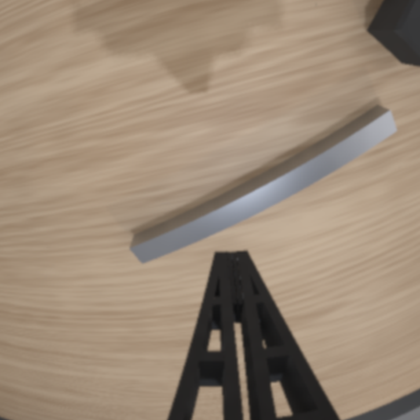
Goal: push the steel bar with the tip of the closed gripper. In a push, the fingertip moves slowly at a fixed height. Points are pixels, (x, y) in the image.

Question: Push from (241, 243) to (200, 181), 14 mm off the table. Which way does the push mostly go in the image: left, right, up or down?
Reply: up

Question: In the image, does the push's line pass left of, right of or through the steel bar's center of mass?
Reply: Left of it

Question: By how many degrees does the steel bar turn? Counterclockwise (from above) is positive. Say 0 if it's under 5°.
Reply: -24
